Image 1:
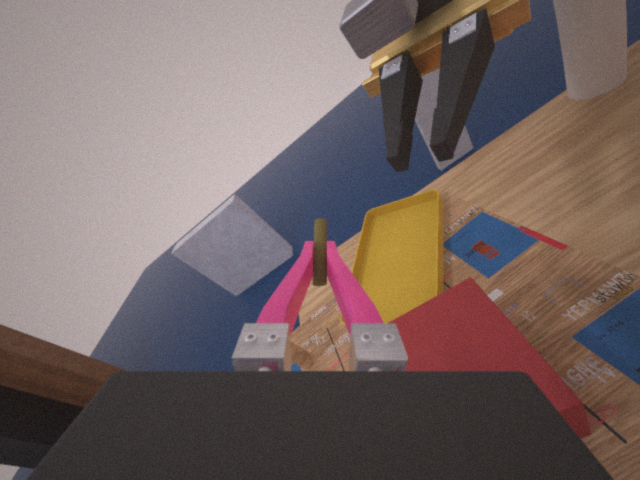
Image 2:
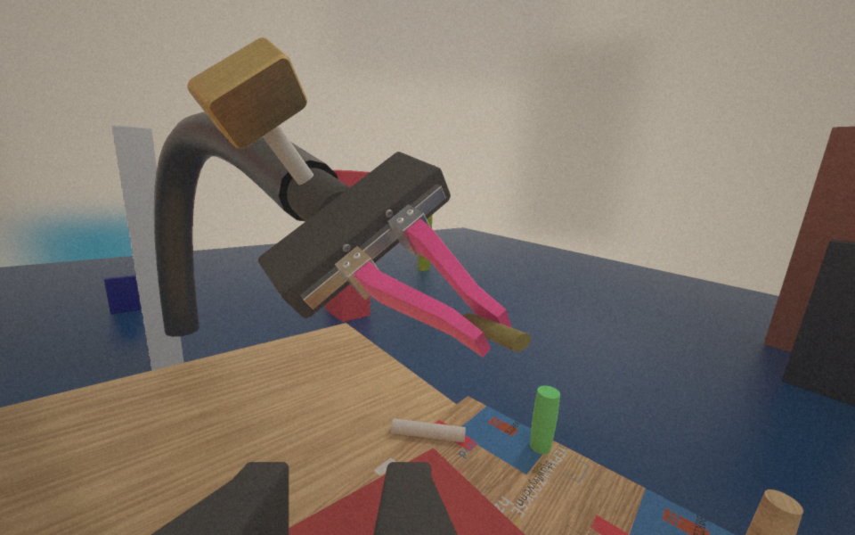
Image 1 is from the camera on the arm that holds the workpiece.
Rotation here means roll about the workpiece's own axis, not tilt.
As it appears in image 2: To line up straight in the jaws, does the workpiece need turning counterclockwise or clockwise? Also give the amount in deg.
counterclockwise, 8.3°
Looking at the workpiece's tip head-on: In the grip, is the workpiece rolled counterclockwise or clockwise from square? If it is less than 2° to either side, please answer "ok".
clockwise
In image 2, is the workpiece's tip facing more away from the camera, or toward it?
toward
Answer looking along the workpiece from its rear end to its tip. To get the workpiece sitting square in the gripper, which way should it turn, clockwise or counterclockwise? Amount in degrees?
clockwise, 8.3°
